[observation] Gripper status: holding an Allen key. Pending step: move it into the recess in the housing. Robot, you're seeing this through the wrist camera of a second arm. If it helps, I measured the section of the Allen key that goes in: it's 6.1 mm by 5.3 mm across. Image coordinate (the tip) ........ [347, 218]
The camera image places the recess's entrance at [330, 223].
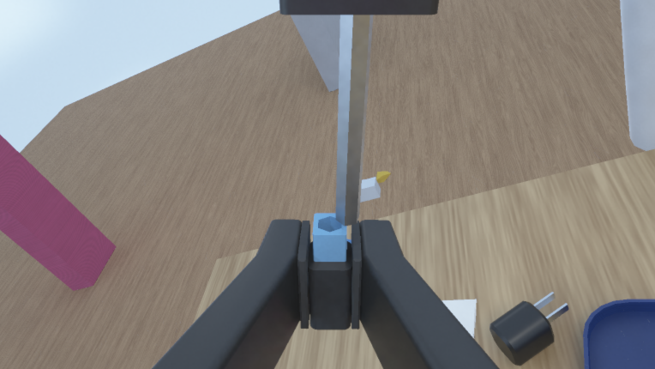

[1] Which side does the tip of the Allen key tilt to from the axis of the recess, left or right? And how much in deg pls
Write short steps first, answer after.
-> Tip at [347, 218]
50 mm back along its center line: [356, 20]
If it were straight, that would be at [350, 5]
The difference has a component of 4.7 px right
At about 5.41 px/mm, that's 4.7 / 5.41 = 0.9 mm
Its tail end leans asin(0.9 / 50) = 1° that way, so its tip points left
Answer: 1 degree left
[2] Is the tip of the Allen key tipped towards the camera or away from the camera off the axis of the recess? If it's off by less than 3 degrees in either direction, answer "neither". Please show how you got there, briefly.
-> If it were straight, the Allen key would be seen about 55° from end-on
It's seen about 45° from end-on
Its tail end leans 55 - 45 = 10° towards the camera, so its tip points away from the camera
Answer: away
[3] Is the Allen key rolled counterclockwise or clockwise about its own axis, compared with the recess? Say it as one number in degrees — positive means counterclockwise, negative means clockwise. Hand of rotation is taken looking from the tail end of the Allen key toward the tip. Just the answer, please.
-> -15
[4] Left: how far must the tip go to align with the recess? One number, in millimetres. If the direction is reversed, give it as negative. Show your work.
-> Tip at [347, 218], recess at [330, 223]
Gap along the axis ≈ 1.7 mm
Pushed straight in, it lands at [347, 224]
Its miss has a component of 17.4 px right
Scale that way ≈ 4.01 px/mm
Offset = 17.4 / 4.01 = 4.3 mm
Answer: 4.3
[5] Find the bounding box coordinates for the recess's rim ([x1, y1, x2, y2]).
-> [318, 216, 341, 231]
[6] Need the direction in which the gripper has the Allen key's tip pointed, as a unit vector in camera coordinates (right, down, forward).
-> [-0.01, 0.73, 0.68]
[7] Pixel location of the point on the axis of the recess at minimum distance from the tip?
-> [329, 218]
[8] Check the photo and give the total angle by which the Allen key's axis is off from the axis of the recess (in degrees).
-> 10
